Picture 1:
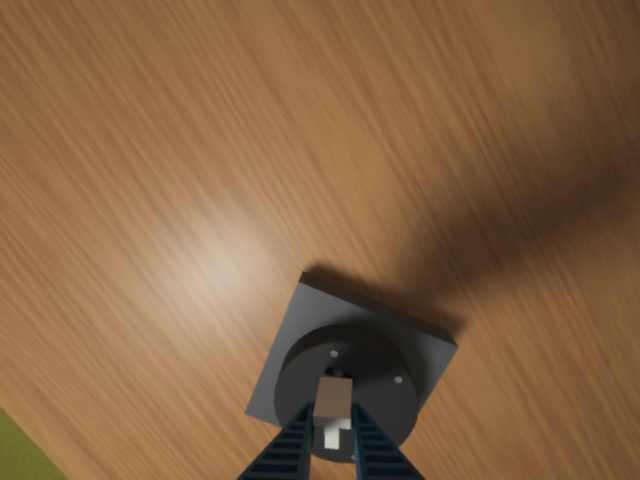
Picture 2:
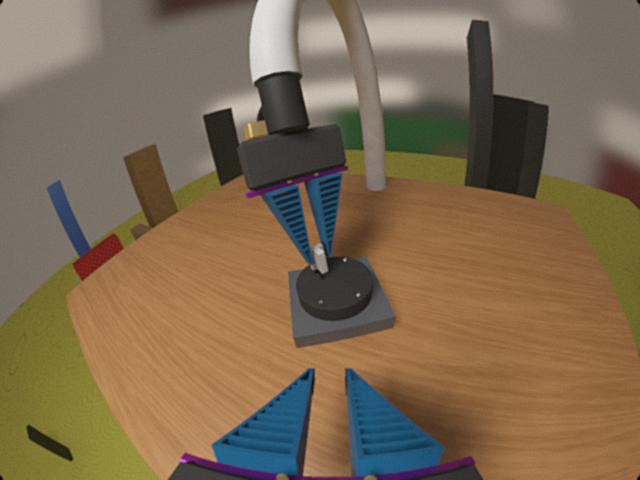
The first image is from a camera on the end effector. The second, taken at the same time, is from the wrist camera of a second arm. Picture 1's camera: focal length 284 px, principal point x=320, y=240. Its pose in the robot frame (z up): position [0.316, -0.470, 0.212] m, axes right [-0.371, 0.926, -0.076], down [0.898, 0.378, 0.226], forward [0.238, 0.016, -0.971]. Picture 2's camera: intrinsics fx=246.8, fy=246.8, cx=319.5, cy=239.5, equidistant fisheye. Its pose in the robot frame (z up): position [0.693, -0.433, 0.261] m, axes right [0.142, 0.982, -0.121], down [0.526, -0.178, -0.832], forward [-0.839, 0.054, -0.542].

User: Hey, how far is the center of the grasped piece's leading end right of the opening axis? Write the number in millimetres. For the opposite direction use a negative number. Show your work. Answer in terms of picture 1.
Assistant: Leading end at x=336, y=391, opening at x=335, y=383
Gap along the axis ≈ 8.9 mm
Pushed straight in, it lands at x=336, y=381
Its miss has a component of 0.7 px right
Scale that way ≈ 1.49 px/mm
Offset = 0.7 / 1.49 = 0.5 mm
Final answer: 0.5
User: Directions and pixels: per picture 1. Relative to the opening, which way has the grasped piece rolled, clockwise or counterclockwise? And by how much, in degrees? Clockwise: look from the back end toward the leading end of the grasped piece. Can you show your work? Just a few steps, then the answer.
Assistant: Across its leading end, its midline runs from x=320, y=390 to x=351, y=392
Matched to the opening, that would run from x=321, y=385 to x=350, y=397
So it's rolled about 23° counterclockwise
Final answer: counterclockwise, 23°
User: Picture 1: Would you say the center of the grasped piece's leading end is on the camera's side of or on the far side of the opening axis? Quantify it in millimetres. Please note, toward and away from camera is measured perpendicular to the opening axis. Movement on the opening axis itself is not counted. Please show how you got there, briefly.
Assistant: Picture 1: leading end at x=336, y=391, opening at x=335, y=383
Picture 2: leading end at x=321, y=268, opening at x=322, y=274
Let g be the gap along the axis, d the offset away from picture 1's camera, and s the offset to the right in picture 1
s ≈ 0.5 mm
In picture 1 it looks 4.7 mm out along the axis: 0.64 g + 0.77 d = 4.7
In picture 2 it looks 7.6 mm out along the axis: 0.76 g - 0.6 d + 0.27 s = 7.6
Solving: g = 8.8 mm, d = -1.2 mm
Final answer: camera's side, 1.2 mm
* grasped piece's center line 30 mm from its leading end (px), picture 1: x=331, y=431
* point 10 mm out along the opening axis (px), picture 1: x=335, y=394
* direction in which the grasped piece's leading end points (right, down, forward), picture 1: [0.13, -0.21, 0.97]
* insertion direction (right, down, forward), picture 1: [0.08, -0.23, 0.97]
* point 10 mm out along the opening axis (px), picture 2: x=321, y=268
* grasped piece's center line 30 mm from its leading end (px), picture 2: x=317, y=250
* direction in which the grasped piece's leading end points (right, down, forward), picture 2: [0.18, 0.82, 0.55]
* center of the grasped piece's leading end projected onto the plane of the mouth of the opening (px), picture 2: x=322, y=273
